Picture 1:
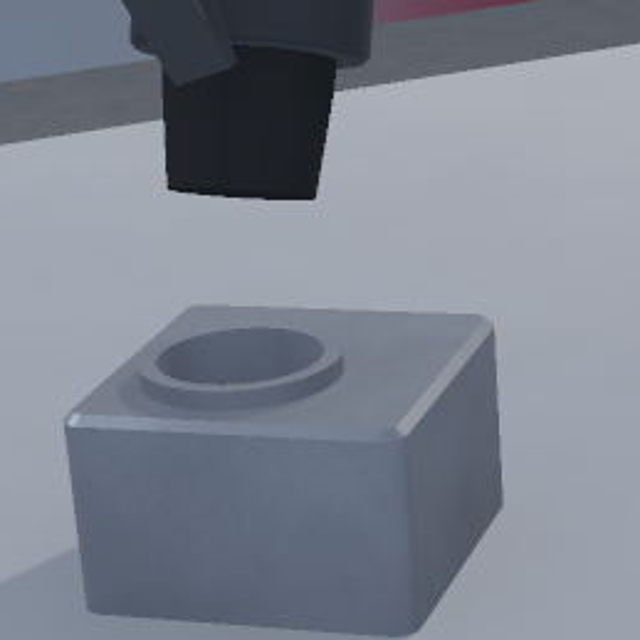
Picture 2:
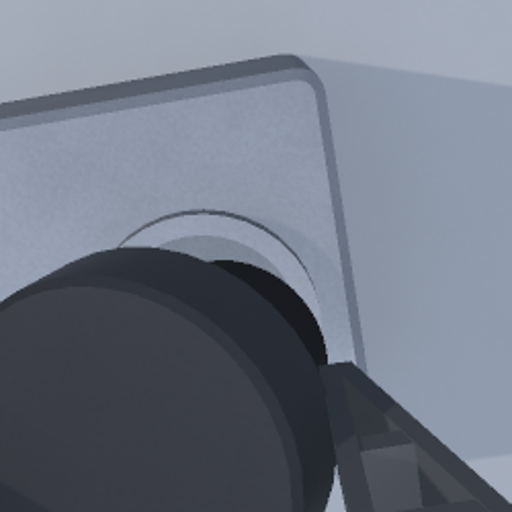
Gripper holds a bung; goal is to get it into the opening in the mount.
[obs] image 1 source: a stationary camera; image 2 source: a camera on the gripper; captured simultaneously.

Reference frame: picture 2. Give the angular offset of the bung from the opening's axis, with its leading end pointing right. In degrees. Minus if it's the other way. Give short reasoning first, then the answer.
Leading end at (232, 355)
30 mm back along its center line: (144, 436)
If it were straight, that would be at (233, 434)
The difference has a component of 88.8 px left
At about 8.47 px/mm, that's 88.8 / 8.47 = 10.5 mm
Its rear end leans asin(10.5 / 30) = 20° that way, so its leading end points right
Answer: +20
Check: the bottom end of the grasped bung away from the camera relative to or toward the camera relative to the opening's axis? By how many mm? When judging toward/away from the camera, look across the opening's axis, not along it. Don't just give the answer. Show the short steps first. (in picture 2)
Picture 2: leading end at (232, 355), opening at (203, 329)
Picture 1: leading end at (241, 194), opening at (240, 355)
Let g be the gap along the axis, d the offset away from picture 2's camera, and s the offset to the right in picture 2
s ≈ 4.6 mm
In picture 2 it looks 3.4 mm out along the axis: 0.29 g + 0.96 d - 0.04 s = 3.4
In picture 1 it looks 30.0 mm out along the axis: 0.95 g + 0.18 d - 0.27 s = 30.0
Solving: g = 34.1 mm, d = -6.6 mm
Answer: toward, 6.6 mm
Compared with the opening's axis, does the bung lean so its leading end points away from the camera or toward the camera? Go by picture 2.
toward
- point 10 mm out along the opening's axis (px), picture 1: (235, 306)
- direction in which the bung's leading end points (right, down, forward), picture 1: [-0.06, 0.99, 0.09]
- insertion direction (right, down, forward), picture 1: [0.08, 0.91, 0.41]
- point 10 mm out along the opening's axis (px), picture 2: (201, 347)
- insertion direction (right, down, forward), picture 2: [0.05, -0.21, 0.98]
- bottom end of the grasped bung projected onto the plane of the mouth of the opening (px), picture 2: (230, 293)
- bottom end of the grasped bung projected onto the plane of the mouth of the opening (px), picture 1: (257, 366)
